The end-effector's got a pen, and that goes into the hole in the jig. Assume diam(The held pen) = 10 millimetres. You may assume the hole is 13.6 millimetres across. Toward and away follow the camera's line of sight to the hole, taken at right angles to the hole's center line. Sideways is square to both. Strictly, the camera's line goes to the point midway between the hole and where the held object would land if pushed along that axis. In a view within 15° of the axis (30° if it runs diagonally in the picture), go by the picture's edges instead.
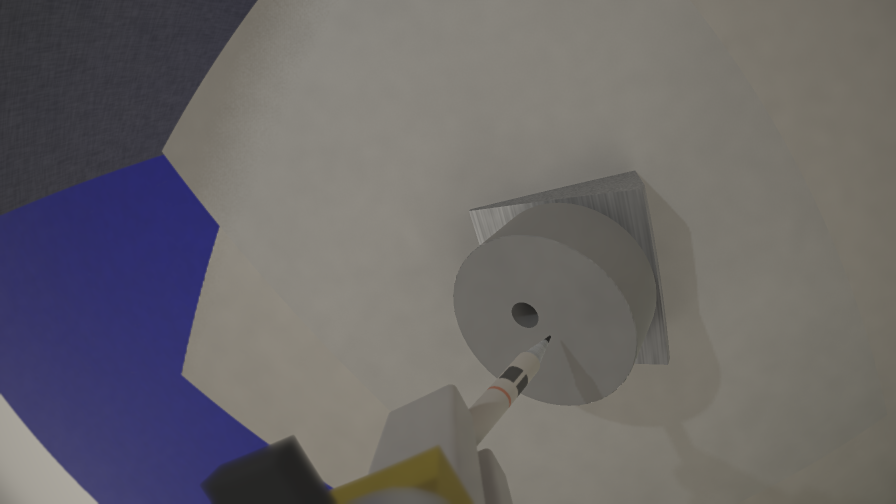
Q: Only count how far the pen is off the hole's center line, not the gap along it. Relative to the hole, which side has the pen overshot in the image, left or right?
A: Right
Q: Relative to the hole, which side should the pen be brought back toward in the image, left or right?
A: Left
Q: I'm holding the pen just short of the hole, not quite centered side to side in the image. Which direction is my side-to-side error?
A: Rightward.
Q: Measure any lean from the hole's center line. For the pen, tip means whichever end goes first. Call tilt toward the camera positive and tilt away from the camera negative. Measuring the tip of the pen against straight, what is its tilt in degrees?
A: -9°
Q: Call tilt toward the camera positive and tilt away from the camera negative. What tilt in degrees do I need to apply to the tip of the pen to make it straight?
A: +9°
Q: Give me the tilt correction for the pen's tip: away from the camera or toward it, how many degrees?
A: Toward the camera, 9°
